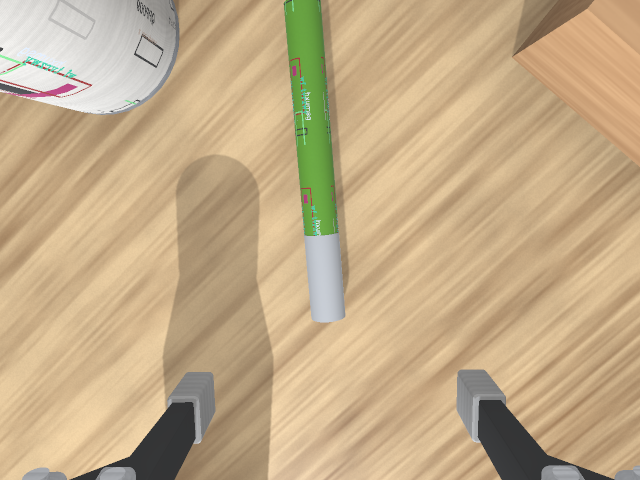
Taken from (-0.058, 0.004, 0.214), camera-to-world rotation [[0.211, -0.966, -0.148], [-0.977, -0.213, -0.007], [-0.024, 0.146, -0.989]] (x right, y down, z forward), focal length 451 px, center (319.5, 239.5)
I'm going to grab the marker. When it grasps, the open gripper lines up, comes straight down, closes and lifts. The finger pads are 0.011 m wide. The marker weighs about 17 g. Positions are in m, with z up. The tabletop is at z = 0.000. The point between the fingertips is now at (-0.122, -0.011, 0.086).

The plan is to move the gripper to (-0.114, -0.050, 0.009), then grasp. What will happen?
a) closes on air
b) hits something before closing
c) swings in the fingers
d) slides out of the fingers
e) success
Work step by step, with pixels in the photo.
Open fingertips: (341, 316) and (498, 314)
Their height above the table: 0.009 m
Way in: a finger hits the marker at (328, 321).
Answer: b

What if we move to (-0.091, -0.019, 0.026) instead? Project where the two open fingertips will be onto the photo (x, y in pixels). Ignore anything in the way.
(283, 262) and (456, 259)

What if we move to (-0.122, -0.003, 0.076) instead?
(197, 373) and (423, 371)
